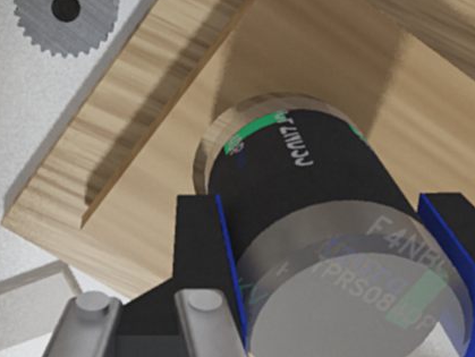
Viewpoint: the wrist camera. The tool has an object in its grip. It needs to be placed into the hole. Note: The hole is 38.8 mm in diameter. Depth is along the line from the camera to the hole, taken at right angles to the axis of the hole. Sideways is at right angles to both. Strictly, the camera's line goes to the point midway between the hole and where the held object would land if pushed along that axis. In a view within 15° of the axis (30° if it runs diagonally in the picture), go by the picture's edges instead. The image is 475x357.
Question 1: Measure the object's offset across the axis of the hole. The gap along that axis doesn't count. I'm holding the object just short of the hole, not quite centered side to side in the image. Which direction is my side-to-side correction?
Leftward.

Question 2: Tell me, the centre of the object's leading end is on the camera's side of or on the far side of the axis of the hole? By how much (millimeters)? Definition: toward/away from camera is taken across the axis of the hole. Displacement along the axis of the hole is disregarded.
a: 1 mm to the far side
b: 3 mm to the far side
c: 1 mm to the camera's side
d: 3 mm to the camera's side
d

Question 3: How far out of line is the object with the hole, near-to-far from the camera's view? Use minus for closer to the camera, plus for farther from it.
-3 mm
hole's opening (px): (277, 171)
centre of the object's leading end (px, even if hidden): (284, 169)
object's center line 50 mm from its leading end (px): (341, 306)
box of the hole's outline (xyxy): [192, 91, 362, 243]
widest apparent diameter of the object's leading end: 146 px
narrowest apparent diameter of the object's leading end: 126 px
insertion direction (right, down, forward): [0.01, -0.41, 0.91]
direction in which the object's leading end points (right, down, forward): [0.01, -0.41, 0.91]
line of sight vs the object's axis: 28.1°

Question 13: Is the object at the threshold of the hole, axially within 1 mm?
no
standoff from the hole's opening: 6 mm
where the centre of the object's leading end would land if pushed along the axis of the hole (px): (279, 157)
